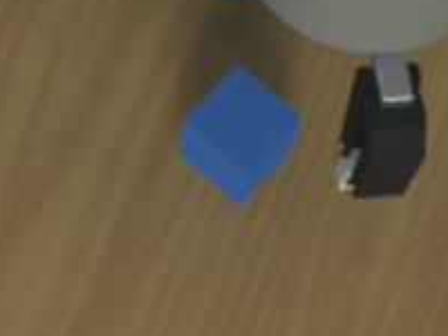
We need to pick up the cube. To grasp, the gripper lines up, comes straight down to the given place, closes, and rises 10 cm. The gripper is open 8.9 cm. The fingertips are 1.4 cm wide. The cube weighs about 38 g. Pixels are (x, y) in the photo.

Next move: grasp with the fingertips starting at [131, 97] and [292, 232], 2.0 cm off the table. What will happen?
It's held firmly, and lifts cleanly.
